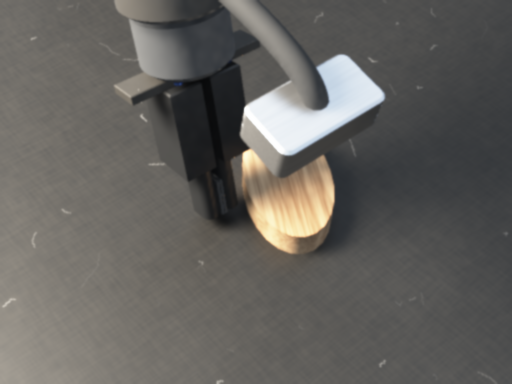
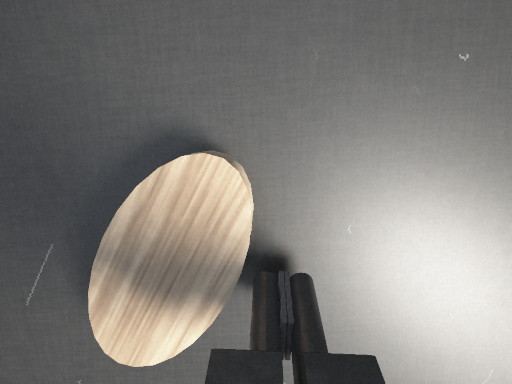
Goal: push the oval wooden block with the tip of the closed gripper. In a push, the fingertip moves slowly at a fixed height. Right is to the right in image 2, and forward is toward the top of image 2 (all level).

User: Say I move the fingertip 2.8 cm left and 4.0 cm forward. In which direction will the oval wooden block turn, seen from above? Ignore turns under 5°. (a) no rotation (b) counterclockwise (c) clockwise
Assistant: b

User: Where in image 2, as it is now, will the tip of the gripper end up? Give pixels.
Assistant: (220, 204)

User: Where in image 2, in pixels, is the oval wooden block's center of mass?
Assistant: (173, 260)

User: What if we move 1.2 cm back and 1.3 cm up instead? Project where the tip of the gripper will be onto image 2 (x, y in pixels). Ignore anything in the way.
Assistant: (283, 331)
